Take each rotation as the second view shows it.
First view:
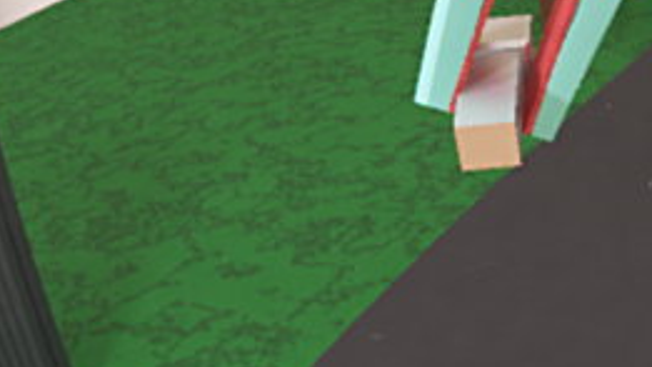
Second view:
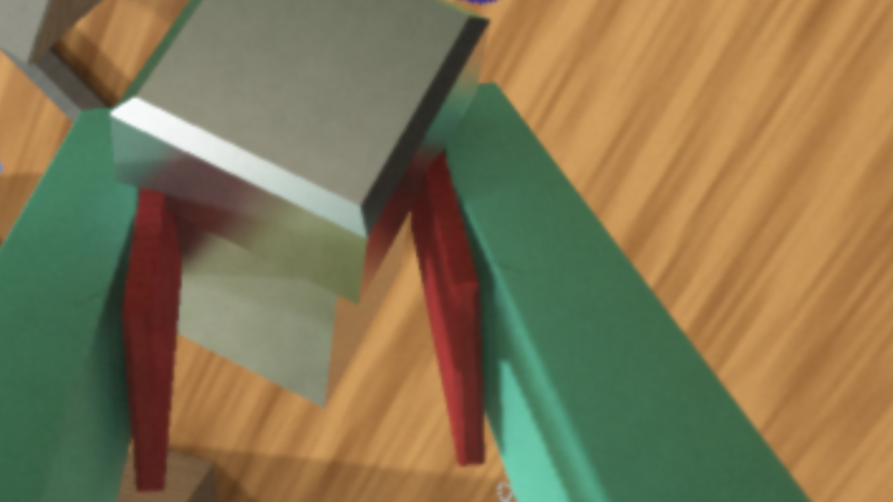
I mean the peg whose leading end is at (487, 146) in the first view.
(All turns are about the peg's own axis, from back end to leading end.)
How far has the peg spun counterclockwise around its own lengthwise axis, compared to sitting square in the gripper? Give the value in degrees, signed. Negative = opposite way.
-31.2
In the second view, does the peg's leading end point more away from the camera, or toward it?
away
